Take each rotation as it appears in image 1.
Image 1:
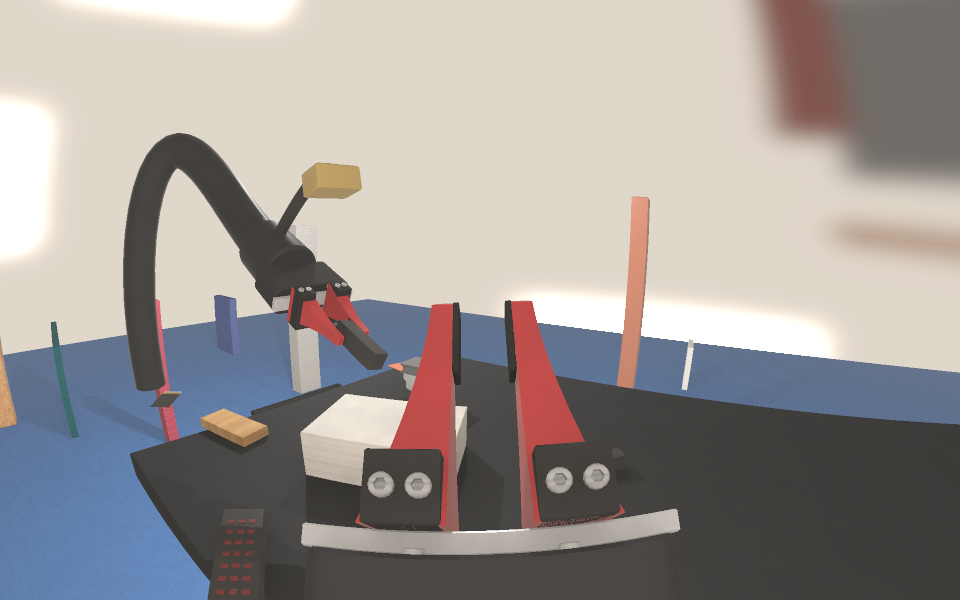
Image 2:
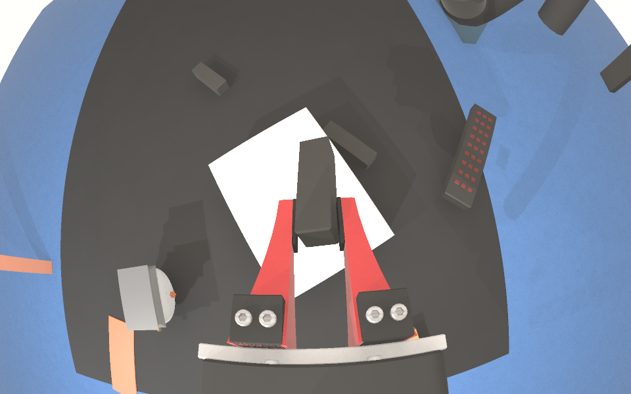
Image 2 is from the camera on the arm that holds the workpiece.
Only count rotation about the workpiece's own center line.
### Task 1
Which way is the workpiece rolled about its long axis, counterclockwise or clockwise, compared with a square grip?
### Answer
Clockwise
